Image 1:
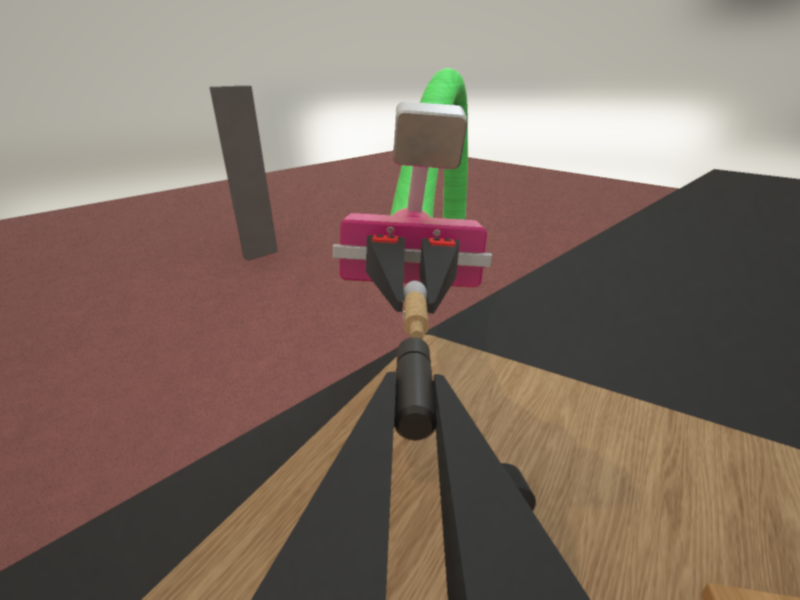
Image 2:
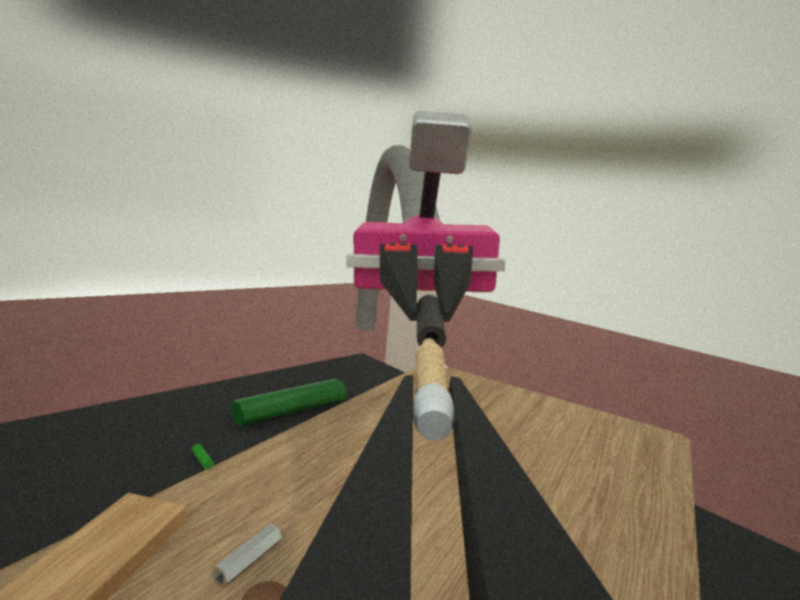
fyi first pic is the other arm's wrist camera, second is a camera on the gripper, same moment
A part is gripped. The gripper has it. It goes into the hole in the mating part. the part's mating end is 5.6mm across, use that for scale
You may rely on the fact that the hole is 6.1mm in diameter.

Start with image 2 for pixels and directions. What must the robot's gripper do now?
Move the part 1.2 mm right and 1.6 mm to the far side. Then slide it straight in.
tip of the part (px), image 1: (416, 336)
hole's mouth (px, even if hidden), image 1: (413, 351)
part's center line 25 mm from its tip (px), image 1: (415, 312)
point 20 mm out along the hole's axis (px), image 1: (412, 329)
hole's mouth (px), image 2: (431, 338)
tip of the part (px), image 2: (429, 344)
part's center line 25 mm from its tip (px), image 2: (430, 373)
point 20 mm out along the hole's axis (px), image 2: (433, 358)
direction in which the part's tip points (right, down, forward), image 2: [0.04, -0.31, 0.95]
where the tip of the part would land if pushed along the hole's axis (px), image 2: (428, 335)
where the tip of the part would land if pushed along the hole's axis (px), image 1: (417, 348)
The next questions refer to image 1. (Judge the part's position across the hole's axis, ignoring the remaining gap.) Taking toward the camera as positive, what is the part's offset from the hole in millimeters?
1.3 mm
